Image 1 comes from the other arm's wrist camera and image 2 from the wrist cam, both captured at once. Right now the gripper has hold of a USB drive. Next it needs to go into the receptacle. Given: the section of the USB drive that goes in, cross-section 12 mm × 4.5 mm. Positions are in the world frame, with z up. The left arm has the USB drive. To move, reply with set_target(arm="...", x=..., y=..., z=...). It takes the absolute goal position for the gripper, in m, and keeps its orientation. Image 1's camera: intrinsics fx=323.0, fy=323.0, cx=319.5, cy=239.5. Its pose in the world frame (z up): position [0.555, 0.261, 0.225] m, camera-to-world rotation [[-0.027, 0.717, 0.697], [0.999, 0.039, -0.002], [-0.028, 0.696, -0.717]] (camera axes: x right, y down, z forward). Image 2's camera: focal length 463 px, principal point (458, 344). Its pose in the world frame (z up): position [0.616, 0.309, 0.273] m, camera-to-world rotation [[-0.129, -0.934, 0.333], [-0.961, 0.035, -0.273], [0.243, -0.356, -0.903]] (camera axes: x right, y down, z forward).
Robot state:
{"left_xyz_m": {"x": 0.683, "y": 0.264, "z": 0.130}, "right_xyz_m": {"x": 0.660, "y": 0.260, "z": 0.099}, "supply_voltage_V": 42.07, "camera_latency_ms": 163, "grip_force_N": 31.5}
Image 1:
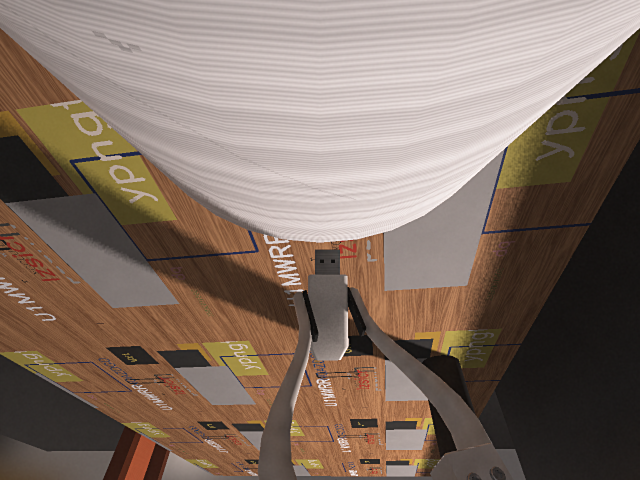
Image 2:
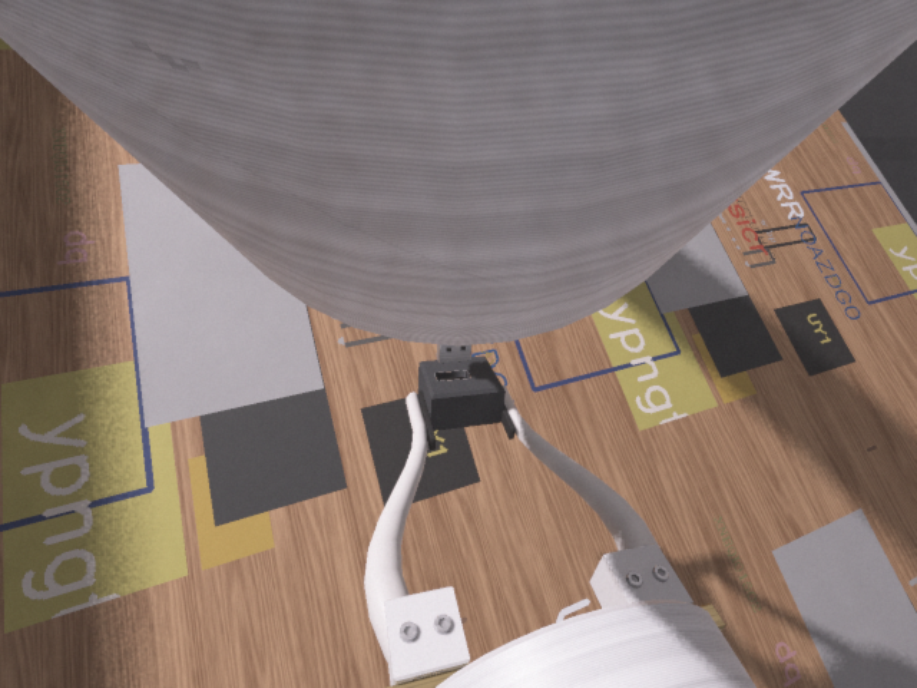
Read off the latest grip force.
31.5 N
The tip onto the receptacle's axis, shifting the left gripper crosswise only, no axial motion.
set_target(arm="left", x=0.683, y=0.264, z=0.130)
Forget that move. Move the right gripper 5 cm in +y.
set_target(arm="right", x=0.660, y=0.310, z=0.099)
